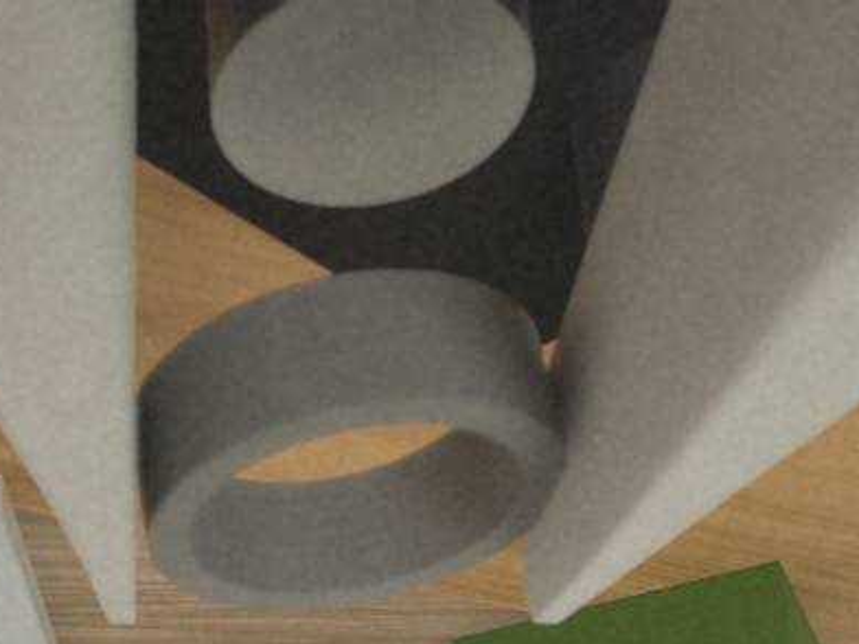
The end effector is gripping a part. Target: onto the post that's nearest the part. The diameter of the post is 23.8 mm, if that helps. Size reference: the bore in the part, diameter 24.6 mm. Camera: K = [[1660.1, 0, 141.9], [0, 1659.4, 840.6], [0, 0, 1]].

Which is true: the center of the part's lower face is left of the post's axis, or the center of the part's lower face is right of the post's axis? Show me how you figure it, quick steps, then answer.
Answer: Leading end at (332, 397), post at (371, 101)
Gap along the axis ≈ 20.9 mm
Pushed straight on, it lands at (314, 163)
Its miss has a component of 61.7 px left
Scale that way ≈ 13.27 px/mm
Offset = 61.7 / 13.27 = 4.6 mm
Final answer: Left
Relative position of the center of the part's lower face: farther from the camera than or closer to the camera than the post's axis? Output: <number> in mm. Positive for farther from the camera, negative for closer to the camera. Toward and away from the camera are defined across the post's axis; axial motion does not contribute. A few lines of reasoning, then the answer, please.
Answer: Leading end at (332, 397), post at (371, 101)
Gap along the axis ≈ 20.9 mm
Pushed straight on, it lands at (314, 163)
Its miss has a component of 53.5 px farther from the camera
Scale that way ≈ 9.02 px/mm
Offset = 53.5 / 9.02 = 5.9 mm
Final answer: 5.9
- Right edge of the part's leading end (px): (538, 353)
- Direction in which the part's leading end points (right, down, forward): [-0.13, -0.95, 0.30]
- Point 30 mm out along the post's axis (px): (403, 458)
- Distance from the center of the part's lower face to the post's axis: 7.5 mm
